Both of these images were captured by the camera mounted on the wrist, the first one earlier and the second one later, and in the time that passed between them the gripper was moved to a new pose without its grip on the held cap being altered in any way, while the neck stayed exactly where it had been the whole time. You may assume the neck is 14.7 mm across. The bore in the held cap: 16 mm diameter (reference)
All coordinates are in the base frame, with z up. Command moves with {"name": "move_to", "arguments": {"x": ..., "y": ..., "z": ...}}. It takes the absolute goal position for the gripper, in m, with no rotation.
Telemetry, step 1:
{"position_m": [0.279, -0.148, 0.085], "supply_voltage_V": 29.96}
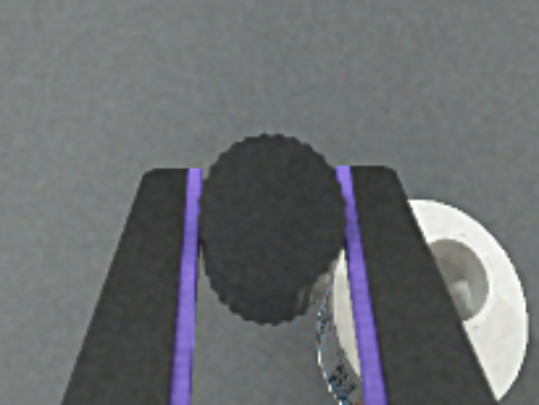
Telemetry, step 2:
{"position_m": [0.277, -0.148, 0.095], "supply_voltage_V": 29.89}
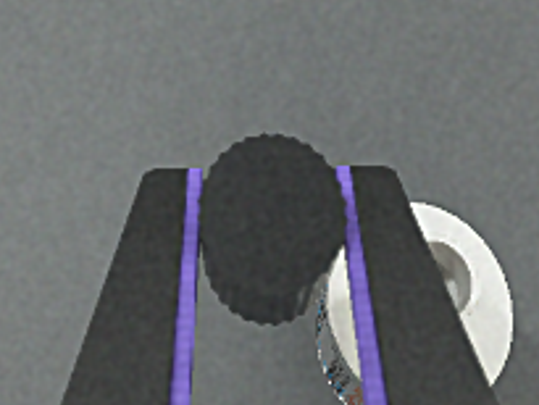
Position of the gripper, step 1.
[0.279, -0.148, 0.085]
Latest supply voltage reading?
29.89 V
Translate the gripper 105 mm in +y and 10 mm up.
{"name": "move_to", "arguments": {"x": 0.277, "y": -0.043, "z": 0.105}}
